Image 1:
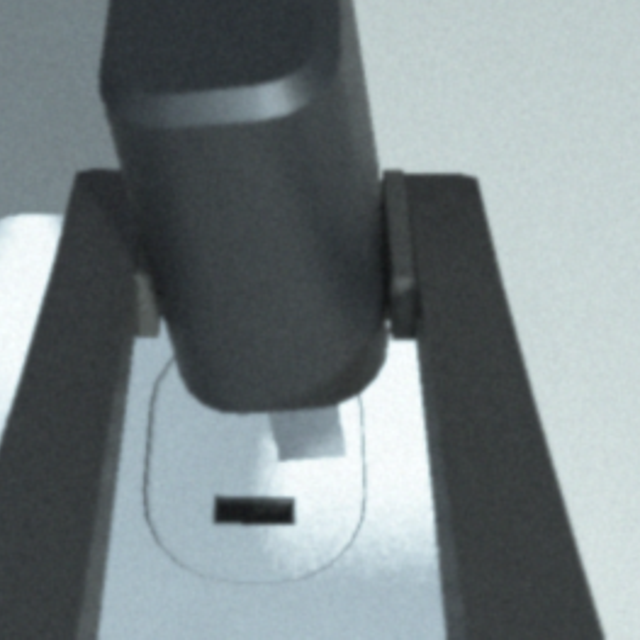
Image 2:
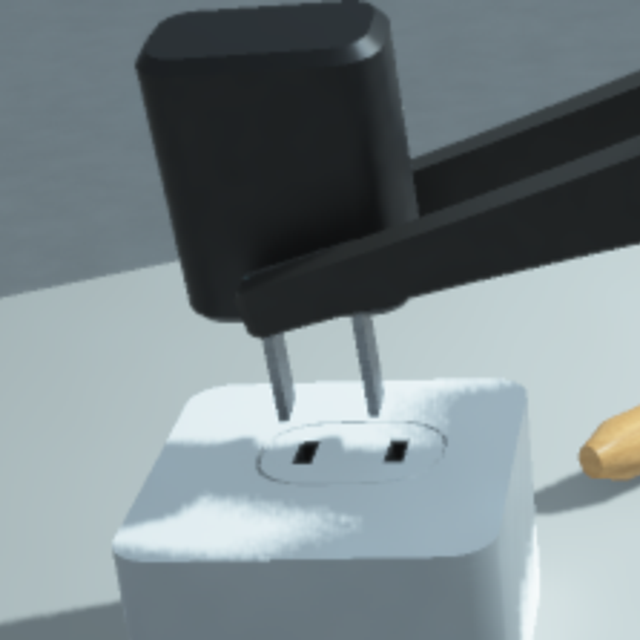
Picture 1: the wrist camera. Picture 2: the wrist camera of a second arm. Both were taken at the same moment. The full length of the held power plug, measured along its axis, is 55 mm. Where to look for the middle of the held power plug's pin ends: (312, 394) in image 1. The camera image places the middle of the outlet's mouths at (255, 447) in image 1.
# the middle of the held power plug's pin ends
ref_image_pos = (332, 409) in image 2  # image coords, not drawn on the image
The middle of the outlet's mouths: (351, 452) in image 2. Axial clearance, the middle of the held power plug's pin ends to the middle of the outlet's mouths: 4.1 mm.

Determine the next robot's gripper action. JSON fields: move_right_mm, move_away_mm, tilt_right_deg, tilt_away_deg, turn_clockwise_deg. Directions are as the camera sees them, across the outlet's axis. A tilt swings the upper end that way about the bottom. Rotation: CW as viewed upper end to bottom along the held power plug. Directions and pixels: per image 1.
{"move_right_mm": -5.4, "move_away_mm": -3.1, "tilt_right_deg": 9, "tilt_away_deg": -2, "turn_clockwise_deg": 0}
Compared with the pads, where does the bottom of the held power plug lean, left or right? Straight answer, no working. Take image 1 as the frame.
right
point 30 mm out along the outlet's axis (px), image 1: (255, 246)
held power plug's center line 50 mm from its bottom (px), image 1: (230, 8)
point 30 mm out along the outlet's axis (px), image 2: (327, 242)
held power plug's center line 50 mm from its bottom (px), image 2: (268, 67)
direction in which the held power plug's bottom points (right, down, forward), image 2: [0.09, 0.77, 0.63]
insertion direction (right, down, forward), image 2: [0.05, 0.86, 0.51]
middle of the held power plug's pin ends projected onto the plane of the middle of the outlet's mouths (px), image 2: (335, 436)
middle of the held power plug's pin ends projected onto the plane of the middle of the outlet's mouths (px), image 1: (312, 419)
